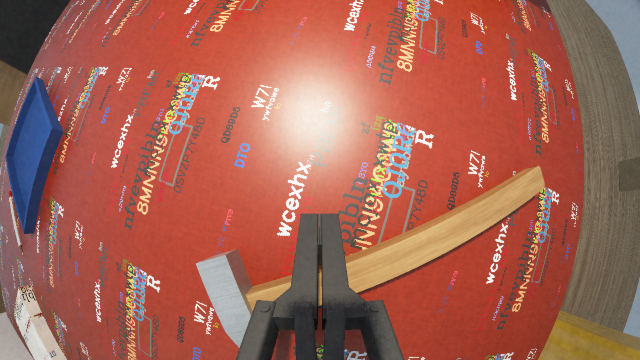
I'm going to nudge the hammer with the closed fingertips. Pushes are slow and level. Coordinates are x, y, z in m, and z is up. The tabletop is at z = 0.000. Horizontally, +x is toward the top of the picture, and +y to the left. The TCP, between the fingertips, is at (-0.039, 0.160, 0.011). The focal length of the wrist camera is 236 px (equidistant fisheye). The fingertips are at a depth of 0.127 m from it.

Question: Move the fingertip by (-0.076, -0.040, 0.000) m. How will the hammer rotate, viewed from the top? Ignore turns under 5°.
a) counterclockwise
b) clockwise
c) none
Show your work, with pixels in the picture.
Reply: The push goes from (319, 224) to (384, 341).
In the picture, it goes mostly down.
The center of mass is at (266, 298).
The push's line passes right of the center of mass.
Pushing down, right of the center of mass, turns it clockwise.
Answer: b
